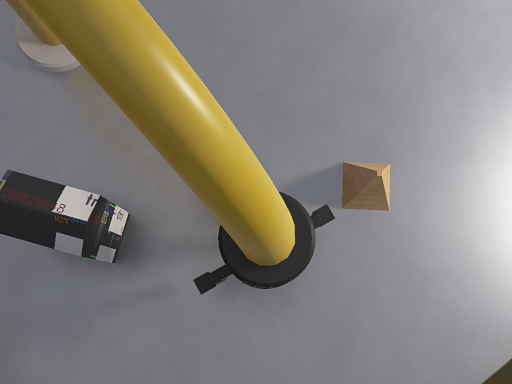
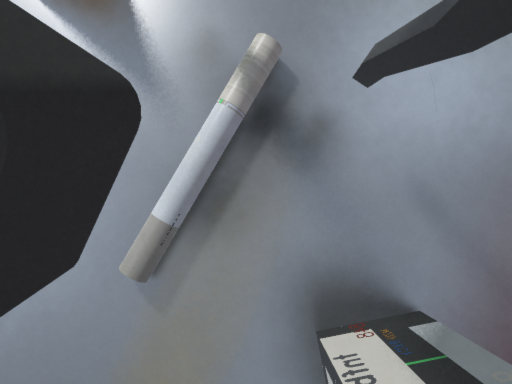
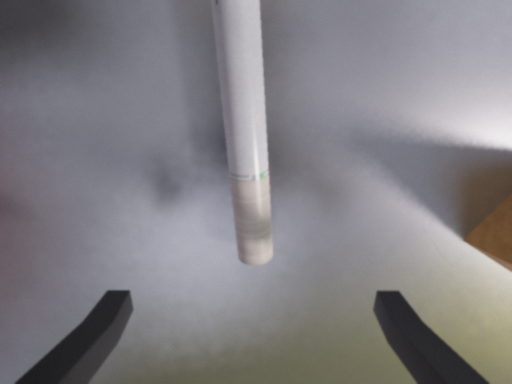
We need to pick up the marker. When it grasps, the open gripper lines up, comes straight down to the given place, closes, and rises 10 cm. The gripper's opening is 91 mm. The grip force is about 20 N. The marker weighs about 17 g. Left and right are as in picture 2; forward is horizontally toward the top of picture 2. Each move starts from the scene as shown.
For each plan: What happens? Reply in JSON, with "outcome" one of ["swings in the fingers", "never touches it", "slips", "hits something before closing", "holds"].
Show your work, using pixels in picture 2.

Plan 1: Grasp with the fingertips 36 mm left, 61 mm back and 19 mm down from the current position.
Open fingertips: [120, 104] and [275, 207]
Their height above the table: 20 mm
Way in: clear.
Between the pads: nothing. They close 4 mm short of it.
Answer: {"outcome": "never touches it"}

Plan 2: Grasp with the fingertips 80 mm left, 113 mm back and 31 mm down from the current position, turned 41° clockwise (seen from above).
Open fingertips: [94, 174] and [134, 347]
Their height above the table: 8 mm
Way in: clear.
The fingers overlap it by 6 mm from their tips.
They meet a corner or a slope.
That's too steep for friction to hold.
Answer: {"outcome": "slips"}

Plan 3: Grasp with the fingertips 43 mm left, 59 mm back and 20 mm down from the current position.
Open fingertips: [107, 99] and [259, 203]
Their height above the table: 19 mm
Way in: clear.
Between the pads: nothing. They close 3 mm short of it.
Answer: {"outcome": "never touches it"}

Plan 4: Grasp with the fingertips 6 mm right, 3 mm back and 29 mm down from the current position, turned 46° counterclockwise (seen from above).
Open fingertips: [196, 67] and [365, 32]
Their height above the table: 10 mm
Way in: clear.
The fingers overlap it by 6 mm from their tips.
They meet a corner or a slope.
That's too steep for friction to hold.
Answer: {"outcome": "slips"}

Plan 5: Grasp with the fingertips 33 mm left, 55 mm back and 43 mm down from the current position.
Open fingertips: [142, 106] and [276, 197]
Their height above the table: -4 mm
Way in: a finger hits the table at [123, 103].
Answer: {"outcome": "hits something before closing"}
